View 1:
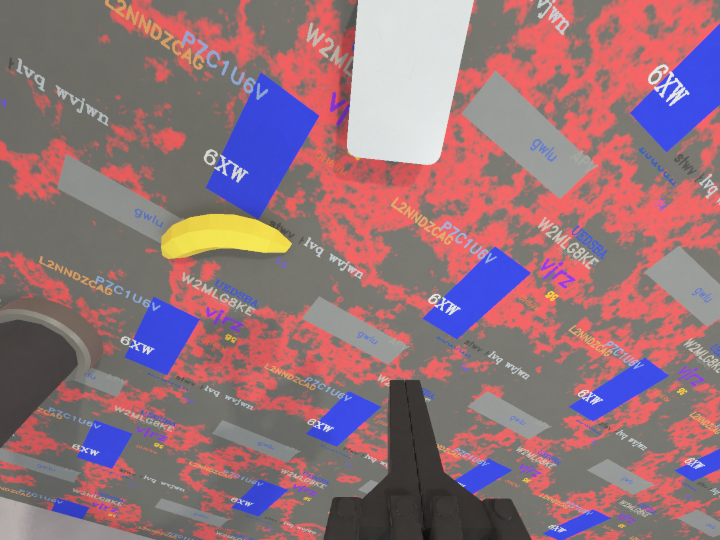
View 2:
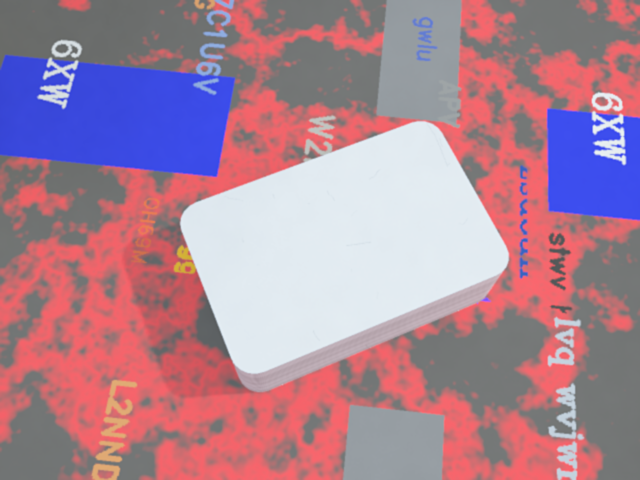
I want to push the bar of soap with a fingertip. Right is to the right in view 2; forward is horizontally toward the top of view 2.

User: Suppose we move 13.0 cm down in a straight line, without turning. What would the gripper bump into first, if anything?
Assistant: Nothing
